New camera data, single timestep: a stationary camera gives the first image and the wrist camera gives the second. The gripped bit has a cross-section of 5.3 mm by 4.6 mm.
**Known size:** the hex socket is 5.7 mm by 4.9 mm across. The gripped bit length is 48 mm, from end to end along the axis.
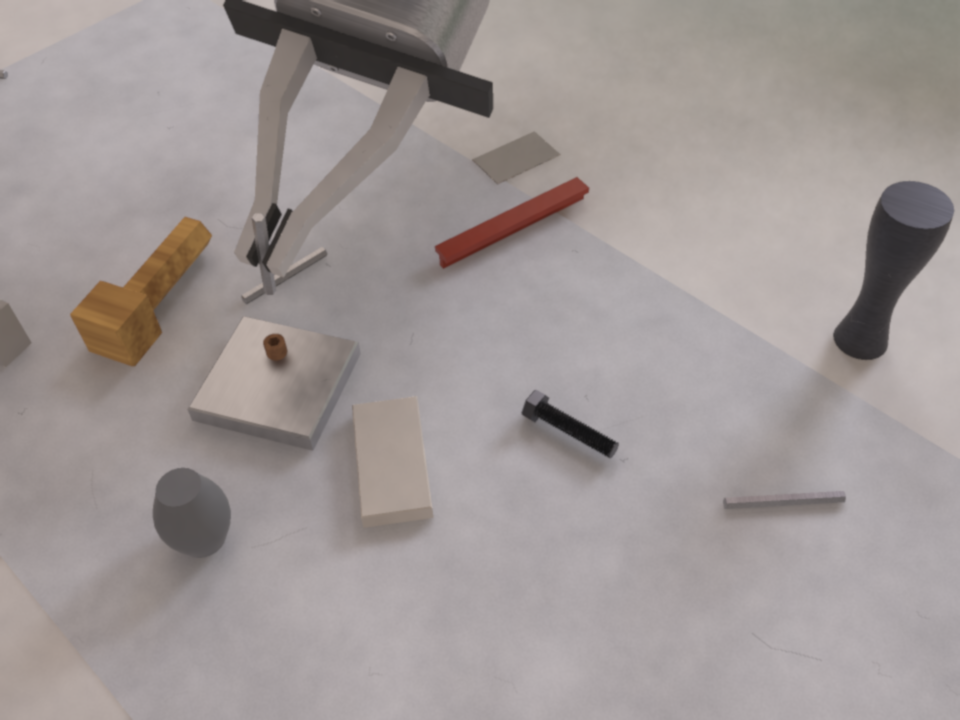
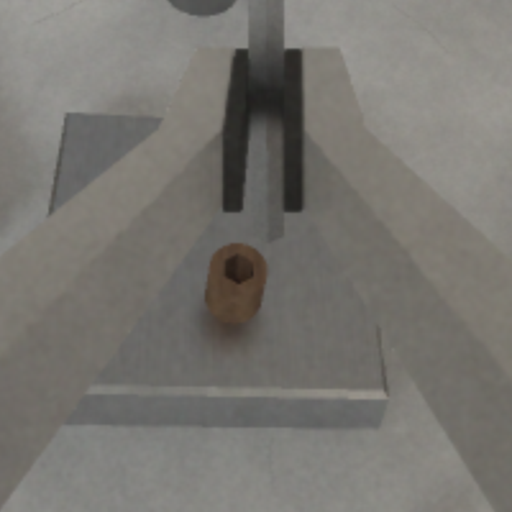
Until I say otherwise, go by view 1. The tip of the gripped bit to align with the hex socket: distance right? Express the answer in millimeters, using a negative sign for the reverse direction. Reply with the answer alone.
-4.5

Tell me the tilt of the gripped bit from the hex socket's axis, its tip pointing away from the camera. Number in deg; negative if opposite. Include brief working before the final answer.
Tip at (270, 291)
30 mm back along its center line: (262, 246)
If it were straight, that would be at (255, 240)
The difference has a component of 7.1 px toward the camera
At about 1.69 px/mm, that's 7.1 / 1.69 = 4.2 mm
Its tail end leans asin(4.2 / 30) = 8° that way, so its tip points away from the camera
Final answer: 8

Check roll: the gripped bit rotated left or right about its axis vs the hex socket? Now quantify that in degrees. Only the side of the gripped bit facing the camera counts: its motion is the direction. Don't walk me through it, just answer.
4° left

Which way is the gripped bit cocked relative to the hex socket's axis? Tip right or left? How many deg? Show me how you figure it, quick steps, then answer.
Tip at (270, 291)
30 mm back along its center line: (262, 246)
If it were straight, that would be at (255, 240)
The difference has a component of 5.0 px right
At about 2.51 px/mm, that's 5.0 / 2.51 = 2.0 mm
Its tail end leans asin(2.0 / 30) = 4° that way, so its tip points left
Final answer: 4° left

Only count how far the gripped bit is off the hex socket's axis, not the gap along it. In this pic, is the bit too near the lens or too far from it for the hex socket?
Too far
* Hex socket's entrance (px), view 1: (273, 341)
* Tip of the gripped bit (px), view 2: (267, 230)
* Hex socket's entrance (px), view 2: (238, 268)
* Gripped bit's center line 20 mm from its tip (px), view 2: (267, 125)
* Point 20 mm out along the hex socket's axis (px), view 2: (254, 186)
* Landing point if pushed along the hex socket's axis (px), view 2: (248, 323)
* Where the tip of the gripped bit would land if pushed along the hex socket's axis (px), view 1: (279, 325)

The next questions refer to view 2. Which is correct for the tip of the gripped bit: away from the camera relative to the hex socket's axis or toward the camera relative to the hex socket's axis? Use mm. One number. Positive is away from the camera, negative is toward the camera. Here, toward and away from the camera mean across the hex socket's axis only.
-9.1

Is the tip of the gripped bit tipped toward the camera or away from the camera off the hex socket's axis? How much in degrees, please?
3° toward
